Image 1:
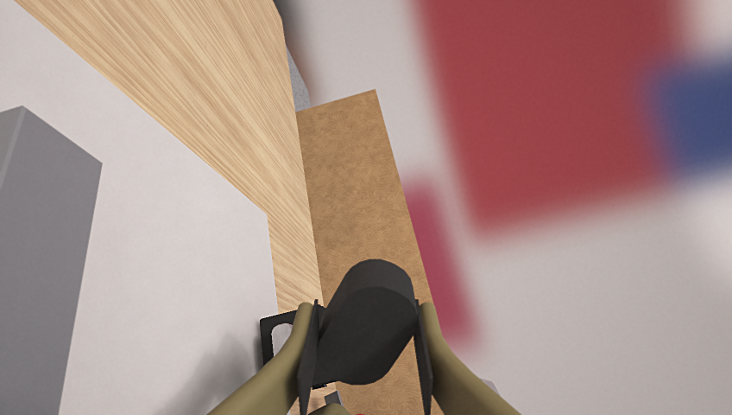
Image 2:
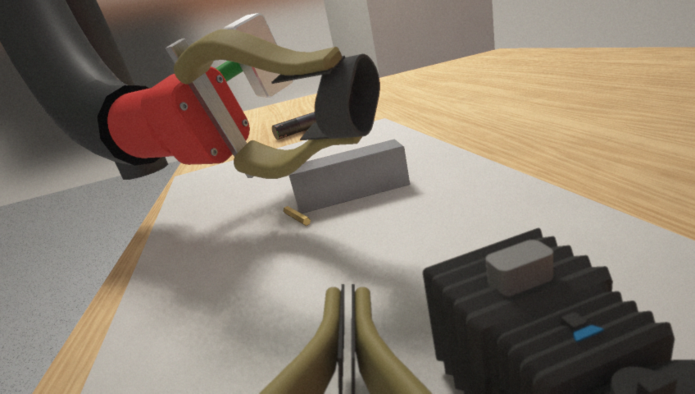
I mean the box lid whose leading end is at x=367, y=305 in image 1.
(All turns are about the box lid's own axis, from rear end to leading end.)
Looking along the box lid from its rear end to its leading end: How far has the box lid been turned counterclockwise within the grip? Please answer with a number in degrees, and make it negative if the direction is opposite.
-27.7
